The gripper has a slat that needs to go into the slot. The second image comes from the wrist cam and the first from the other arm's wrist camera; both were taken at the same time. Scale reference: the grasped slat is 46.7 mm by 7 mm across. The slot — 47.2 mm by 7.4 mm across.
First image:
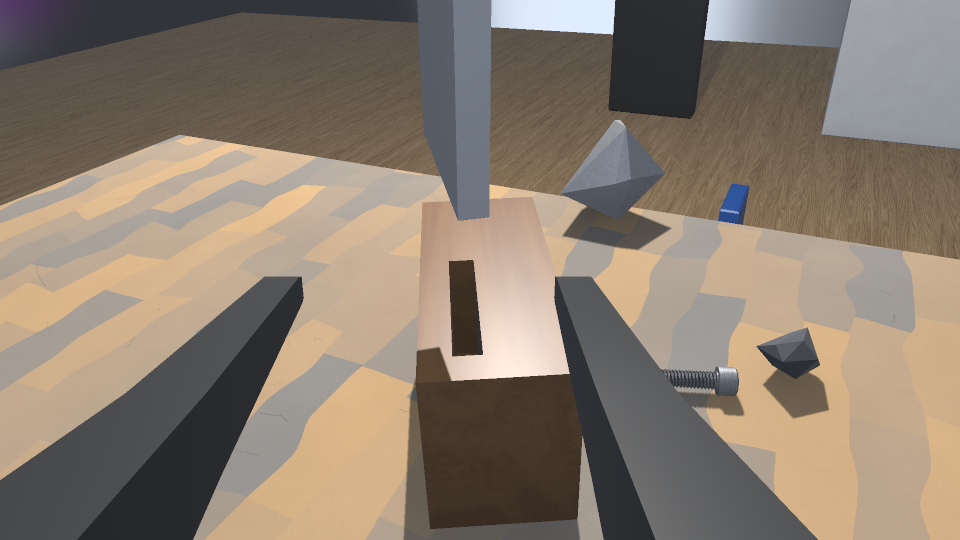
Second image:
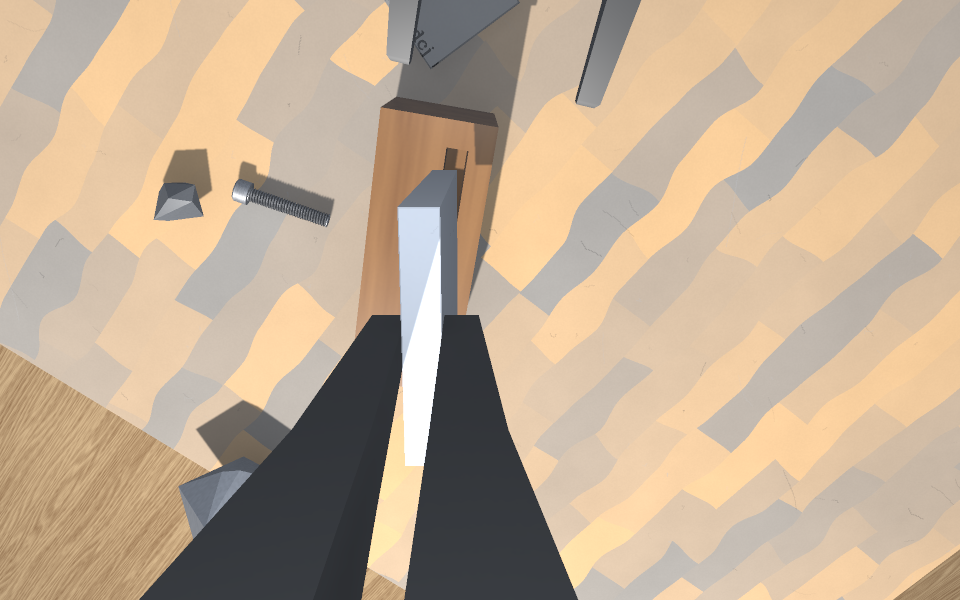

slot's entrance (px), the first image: [464, 302]
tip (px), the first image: [453, 171]
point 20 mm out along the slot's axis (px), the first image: [460, 236]
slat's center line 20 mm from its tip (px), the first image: [451, 91]
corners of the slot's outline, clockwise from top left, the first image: [448, 261], [473, 259], [483, 354], [452, 356]
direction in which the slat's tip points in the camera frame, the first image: [0.00, 0.81, 0.58]
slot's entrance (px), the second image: [446, 217]
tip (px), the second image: [445, 250]
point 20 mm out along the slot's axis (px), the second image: [444, 232]
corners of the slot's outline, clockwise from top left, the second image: [446, 147], [468, 151], [447, 283], [426, 280]
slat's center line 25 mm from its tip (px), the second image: [440, 268]
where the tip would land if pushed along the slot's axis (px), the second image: [449, 220]
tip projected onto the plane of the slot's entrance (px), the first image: [460, 301]

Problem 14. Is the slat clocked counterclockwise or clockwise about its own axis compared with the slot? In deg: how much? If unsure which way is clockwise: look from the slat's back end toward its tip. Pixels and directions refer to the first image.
9 degrees counterclockwise

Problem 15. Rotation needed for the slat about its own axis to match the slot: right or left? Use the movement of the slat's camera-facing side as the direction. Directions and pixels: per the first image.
left

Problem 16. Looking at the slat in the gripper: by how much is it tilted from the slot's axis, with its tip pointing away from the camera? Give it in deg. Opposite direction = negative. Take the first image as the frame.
+6

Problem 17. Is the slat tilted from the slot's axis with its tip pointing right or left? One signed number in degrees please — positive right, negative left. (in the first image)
-1

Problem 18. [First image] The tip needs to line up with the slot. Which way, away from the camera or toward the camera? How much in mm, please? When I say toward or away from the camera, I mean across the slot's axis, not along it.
0.6 mm toward

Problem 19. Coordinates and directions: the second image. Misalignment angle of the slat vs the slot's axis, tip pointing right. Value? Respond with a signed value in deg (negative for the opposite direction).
+1
